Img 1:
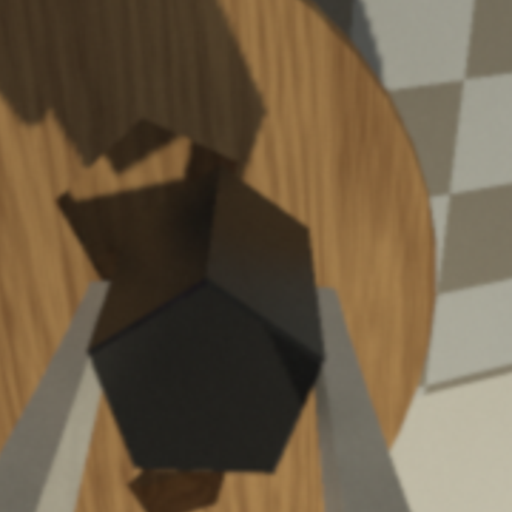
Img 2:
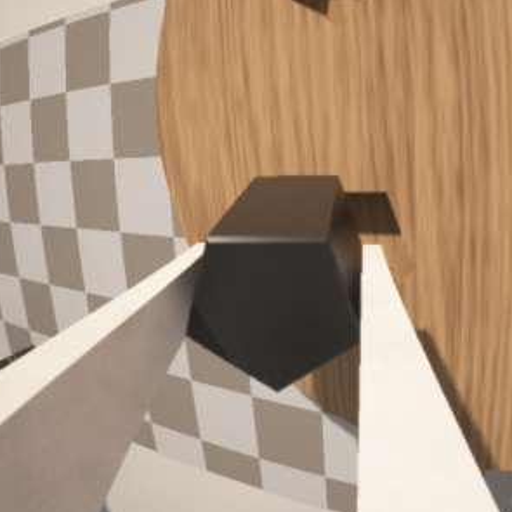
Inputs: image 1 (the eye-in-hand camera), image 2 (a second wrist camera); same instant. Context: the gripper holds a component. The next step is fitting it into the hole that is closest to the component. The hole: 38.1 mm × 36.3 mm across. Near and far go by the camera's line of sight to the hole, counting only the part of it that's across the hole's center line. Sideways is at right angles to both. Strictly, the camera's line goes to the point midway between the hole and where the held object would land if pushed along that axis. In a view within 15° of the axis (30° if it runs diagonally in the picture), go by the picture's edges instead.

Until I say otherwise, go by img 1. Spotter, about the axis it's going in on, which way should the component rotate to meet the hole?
Counterclockwise
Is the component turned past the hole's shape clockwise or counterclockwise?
clockwise
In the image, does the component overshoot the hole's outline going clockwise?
Yes.
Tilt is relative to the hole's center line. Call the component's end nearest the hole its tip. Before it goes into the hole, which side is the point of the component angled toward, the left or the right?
It's angled toward the right.
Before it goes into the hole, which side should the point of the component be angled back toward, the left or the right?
It should be angled back toward the left.
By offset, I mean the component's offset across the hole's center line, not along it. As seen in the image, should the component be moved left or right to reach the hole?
Left
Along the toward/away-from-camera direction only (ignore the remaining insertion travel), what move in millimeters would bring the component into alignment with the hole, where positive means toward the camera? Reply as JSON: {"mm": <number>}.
{"mm": 11.1}
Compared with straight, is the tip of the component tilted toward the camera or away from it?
The tip is tilted 15.7° away from the camera.
